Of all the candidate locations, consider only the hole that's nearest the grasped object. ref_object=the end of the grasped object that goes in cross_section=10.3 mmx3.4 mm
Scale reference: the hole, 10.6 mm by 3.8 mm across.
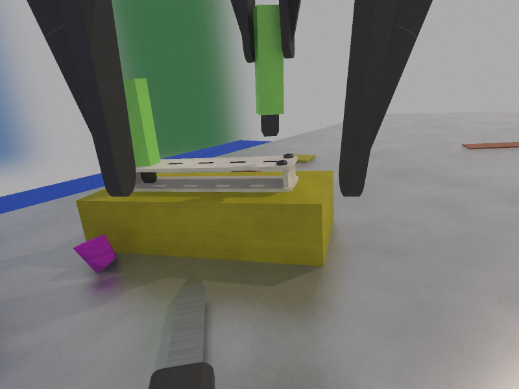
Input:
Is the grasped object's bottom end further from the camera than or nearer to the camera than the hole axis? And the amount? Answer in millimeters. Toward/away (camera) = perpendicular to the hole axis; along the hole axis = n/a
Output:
Hard to tell from this view: somewhere between 3 mm nearer and 10 mm further. I'd look again from closer, or from another side.
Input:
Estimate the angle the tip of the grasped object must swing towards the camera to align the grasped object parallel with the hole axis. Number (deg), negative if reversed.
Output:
2
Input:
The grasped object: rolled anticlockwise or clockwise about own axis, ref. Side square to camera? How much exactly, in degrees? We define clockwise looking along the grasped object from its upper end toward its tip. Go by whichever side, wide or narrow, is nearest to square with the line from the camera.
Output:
Unclear from this view: probably between 10 degrees clockwise and 18 degrees anticlockwise. I'd look again from closer, or from another side.
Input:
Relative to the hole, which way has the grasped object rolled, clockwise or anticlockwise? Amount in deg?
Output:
Can't tell exactly from this view: probably between 9 degrees anticlockwise and 37 degrees anticlockwise. I'd look again from closer, or from another side.
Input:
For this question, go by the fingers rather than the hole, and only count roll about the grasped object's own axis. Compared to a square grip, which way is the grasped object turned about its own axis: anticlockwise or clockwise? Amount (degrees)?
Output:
Unclear from this view: somewhere between 14 degrees anticlockwise and 42 degrees anticlockwise. I'd look again from closer, or from another side.
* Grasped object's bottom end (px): [270, 136]
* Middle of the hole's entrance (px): [271, 161]
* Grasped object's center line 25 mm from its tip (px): [269, 92]
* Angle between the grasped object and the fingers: 4 degrees
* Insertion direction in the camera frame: [0.08, 0.95, 0.29]
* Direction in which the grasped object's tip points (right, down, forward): [0.03, 0.95, 0.32]
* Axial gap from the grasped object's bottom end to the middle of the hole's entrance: 16 mm
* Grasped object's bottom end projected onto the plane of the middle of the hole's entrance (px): [272, 161]
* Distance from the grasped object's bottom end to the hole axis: 0 mm
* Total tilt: 4 degrees
